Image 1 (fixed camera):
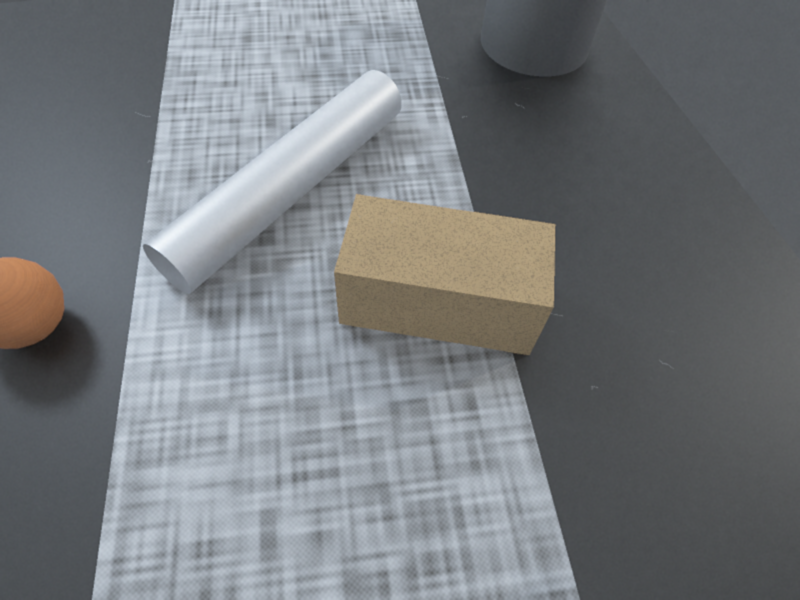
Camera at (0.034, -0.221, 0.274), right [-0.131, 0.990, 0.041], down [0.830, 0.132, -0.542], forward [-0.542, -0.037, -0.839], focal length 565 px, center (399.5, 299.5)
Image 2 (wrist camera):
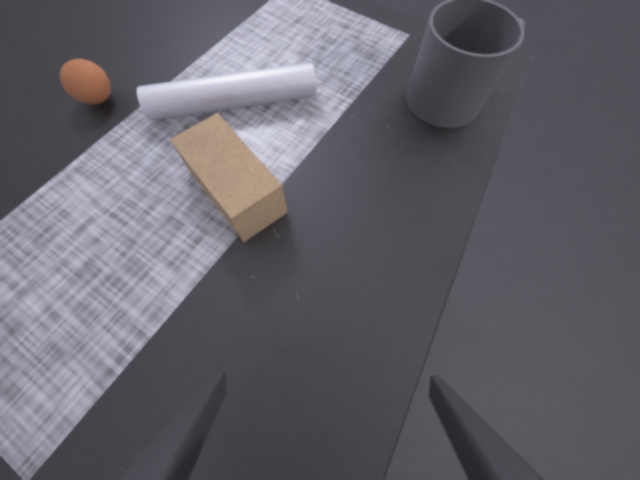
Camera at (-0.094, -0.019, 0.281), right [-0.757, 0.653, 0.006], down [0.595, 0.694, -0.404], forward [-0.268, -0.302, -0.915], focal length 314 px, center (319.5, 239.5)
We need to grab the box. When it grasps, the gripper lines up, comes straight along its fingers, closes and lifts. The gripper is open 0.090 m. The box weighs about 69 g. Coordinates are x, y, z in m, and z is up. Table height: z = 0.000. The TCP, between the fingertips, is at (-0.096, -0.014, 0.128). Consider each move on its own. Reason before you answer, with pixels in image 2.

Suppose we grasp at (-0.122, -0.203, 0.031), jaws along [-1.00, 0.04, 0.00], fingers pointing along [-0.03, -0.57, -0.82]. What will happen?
Open fingertips: (167, 219) and (252, 168)
Their height above the table: 0.031 m
Way in: a finger hits the box at (260, 169).
Answer: A finger hits the box on the way in.

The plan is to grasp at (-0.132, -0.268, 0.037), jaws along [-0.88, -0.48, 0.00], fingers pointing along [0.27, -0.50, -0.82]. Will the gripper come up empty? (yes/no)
Open fingertips: (157, 177) and (205, 109)
Their height above the table: 0.037 m
Way in: clear.
The fingers overlap it by 0.020 m from their tips.
They meet a corner or a slope.
That's too steep for friction to hold.
Answer: yes

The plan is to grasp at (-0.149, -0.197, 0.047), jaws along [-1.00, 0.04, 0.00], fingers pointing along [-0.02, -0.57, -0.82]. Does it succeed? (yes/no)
Open fingertips: (191, 197) and (276, 146)
Their height above the table: 0.047 m
Way in: clear.
The fingers overlap it by 0.007 m from their tips.
Width at the pads: 0.052 m
Once gripped, the pads press on it head-on.
Weight: about 69 g
Center of mass: (230, 177)
The pads can hold that.
Answer: yes

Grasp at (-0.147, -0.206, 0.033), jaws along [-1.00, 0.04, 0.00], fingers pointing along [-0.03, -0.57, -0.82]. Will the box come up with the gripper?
Open fingertips: (189, 199) and (271, 151)
Their height above the table: 0.033 m
Way in: clear.
The fingers overlap it by 0.024 m from their tips.
Width at the pads: 0.052 m
Once gripped, the pads press on it head-on.
Weight: about 69 g
Center of mass: (230, 177)
The pads can hold that.
Answer: Yes.

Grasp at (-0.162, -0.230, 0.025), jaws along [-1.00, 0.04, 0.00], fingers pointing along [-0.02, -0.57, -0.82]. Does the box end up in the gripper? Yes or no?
Open fingertips: (192, 179) and (268, 135)
Their height above the table: 0.025 m
Way in: clear.
The fingers overlap it by 0.034 m from their tips.
Width at the pads: 0.051 m
Once gripped, the pads press on it head-on.
Weight: about 69 g
Center of mass: (230, 177)
The pads can hold that.
Answer: Yes

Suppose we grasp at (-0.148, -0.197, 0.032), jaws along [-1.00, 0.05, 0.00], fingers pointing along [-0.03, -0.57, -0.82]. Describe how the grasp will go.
Open fingertips: (195, 206) and (277, 157)
Their height above the table: 0.032 m
Way in: clear.
The fingers overlap it by 0.026 m from their tips.
Width at the pads: 0.052 m
Once gripped, the pads press on it head-on.
Weight: about 69 g
Center of mass: (230, 177)
The pads can hold that.
Answer: It's held firmly, and lifts cleanly.
